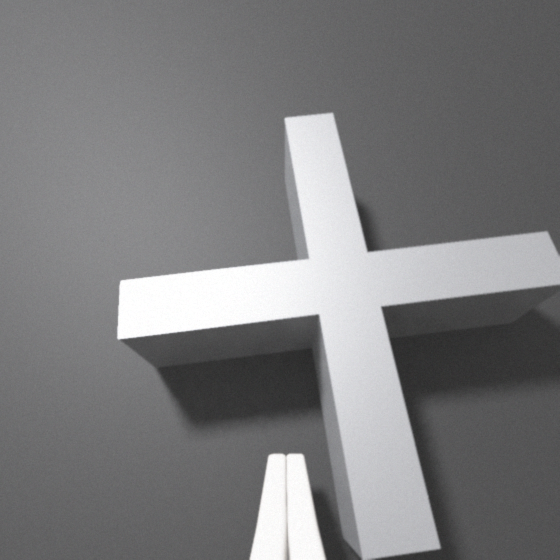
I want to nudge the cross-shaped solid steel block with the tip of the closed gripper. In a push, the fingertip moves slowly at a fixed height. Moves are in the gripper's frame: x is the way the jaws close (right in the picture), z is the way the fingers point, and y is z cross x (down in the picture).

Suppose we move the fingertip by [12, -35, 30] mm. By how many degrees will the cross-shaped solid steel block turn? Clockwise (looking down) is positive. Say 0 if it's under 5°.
0
